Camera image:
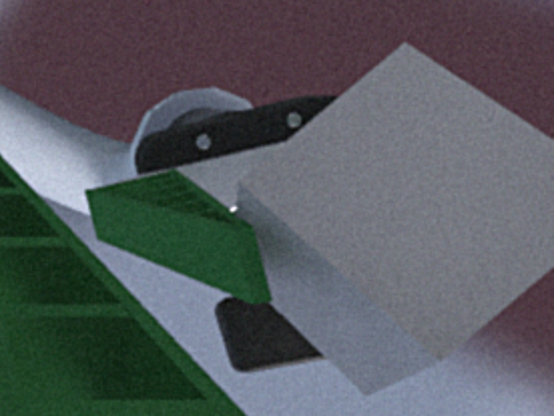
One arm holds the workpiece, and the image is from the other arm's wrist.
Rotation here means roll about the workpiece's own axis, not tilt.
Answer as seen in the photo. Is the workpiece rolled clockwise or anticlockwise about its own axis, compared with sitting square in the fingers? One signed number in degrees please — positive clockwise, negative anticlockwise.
-27
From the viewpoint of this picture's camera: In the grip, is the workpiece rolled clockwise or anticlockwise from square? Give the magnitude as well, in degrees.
27° anticlockwise
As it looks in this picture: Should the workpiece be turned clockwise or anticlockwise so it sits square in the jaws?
clockwise
